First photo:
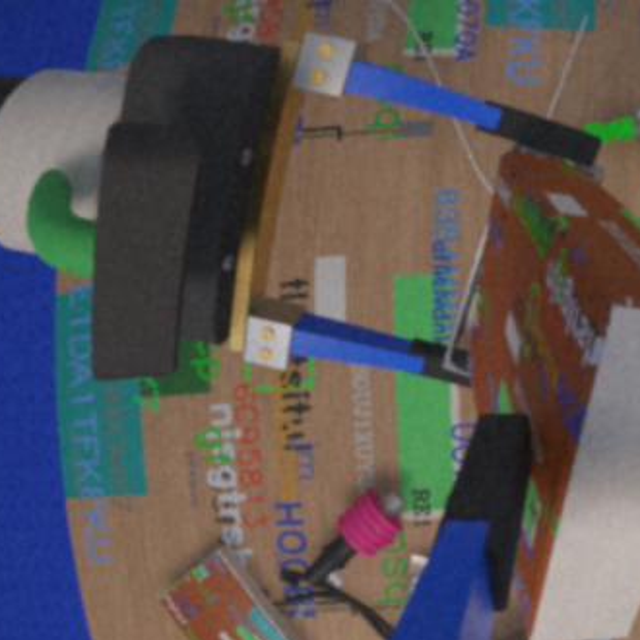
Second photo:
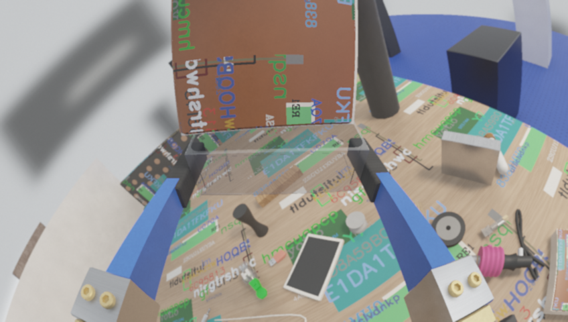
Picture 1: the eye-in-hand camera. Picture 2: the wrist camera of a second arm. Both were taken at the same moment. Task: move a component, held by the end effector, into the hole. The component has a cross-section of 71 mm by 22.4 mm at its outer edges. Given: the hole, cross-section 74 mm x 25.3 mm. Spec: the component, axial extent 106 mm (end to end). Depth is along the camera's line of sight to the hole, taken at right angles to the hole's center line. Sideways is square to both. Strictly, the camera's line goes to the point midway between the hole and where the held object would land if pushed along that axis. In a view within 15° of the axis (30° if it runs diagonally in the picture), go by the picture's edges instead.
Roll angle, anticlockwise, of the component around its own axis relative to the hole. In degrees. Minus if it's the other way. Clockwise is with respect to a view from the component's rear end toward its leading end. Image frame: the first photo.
9
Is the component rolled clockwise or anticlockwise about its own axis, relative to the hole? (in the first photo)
Anticlockwise
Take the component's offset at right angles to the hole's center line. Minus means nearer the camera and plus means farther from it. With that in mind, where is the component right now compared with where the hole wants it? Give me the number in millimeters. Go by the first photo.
-3.9 mm
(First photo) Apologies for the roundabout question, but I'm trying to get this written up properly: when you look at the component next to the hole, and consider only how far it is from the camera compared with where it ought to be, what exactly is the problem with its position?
It's too close to the camera
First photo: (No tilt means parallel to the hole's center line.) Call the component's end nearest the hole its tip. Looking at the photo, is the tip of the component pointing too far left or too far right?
It's pointing too far left.
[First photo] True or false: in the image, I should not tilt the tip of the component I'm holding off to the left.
True
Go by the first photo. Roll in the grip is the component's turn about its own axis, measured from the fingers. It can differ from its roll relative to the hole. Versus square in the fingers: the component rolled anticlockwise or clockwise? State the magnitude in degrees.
Clockwise, 14 degrees
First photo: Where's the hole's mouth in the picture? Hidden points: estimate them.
(515, 276)
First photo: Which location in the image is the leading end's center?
(517, 269)
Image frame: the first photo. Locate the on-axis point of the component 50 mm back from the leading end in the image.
(551, 346)
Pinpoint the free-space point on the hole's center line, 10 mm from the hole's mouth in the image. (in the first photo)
(511, 286)
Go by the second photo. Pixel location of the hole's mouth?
(276, 130)
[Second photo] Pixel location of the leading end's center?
(267, 121)
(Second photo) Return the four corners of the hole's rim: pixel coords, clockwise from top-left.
(203, 119), (349, 116), (365, 147), (188, 151)
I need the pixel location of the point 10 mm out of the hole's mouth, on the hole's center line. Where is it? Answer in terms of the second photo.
(276, 110)
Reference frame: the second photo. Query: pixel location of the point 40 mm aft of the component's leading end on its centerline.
(264, 27)
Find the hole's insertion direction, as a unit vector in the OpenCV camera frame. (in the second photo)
[0.00, 0.74, 0.67]
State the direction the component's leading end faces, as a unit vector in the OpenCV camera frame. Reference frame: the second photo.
[0.01, 0.91, 0.41]
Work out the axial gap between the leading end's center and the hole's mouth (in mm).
4.9 mm
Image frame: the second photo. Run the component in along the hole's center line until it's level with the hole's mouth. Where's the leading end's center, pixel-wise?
(267, 131)
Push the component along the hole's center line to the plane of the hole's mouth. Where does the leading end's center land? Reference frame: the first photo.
(519, 265)
